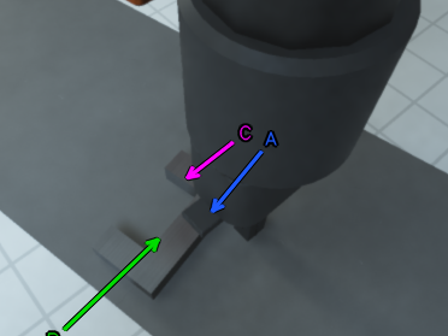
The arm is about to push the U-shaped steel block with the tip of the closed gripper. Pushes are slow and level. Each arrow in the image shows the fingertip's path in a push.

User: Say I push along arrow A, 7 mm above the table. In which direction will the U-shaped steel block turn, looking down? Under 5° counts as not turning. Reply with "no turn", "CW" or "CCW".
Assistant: CW
